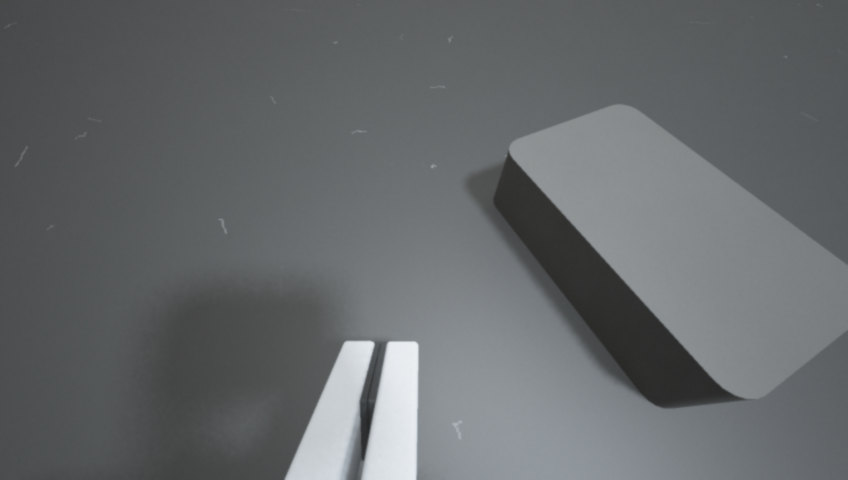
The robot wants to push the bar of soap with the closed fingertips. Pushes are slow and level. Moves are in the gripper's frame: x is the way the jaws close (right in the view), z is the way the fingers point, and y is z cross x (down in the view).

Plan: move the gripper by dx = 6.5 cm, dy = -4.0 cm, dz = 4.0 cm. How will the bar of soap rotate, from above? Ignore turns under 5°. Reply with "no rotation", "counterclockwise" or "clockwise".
clockwise

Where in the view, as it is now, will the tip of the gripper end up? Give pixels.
[569, 204]

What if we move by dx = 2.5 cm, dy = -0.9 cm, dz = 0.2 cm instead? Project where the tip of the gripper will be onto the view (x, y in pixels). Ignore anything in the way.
[472, 332]
